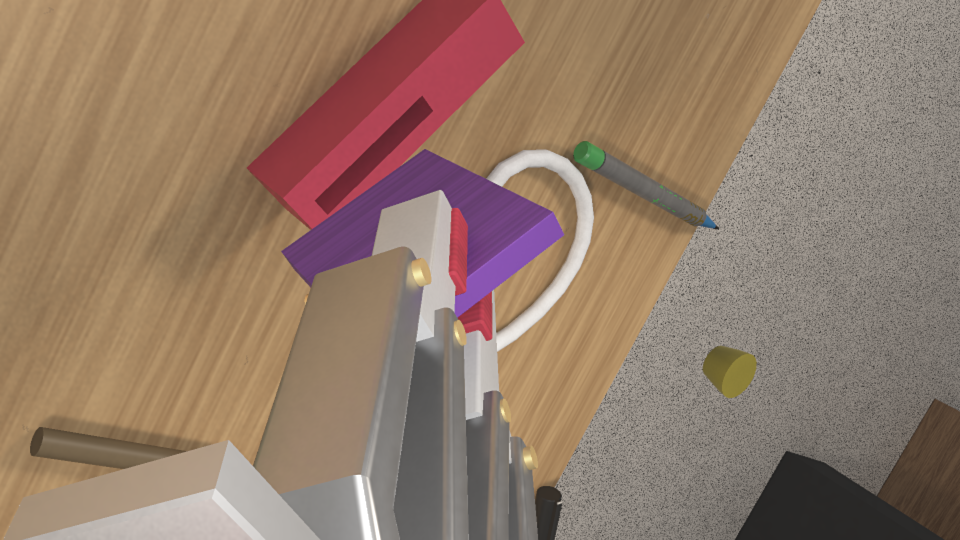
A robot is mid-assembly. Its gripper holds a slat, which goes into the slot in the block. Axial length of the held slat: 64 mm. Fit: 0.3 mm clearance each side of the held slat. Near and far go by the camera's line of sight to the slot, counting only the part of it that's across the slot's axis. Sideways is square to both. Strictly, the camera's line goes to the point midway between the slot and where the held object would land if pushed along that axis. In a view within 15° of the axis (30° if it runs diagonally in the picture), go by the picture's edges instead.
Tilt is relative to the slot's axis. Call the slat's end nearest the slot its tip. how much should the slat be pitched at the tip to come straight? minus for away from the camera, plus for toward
+9°
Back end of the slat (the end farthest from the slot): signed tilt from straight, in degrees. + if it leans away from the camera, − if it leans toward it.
-9°
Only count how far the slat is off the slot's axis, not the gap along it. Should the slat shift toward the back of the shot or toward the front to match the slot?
Toward the back
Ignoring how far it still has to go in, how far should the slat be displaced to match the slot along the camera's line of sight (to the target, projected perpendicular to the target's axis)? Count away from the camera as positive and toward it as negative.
+19.8 mm
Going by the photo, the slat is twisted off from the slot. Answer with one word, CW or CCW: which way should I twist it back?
CCW
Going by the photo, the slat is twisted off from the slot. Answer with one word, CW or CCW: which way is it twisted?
CW
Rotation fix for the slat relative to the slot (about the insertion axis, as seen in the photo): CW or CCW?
CCW
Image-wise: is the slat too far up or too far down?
Too far down
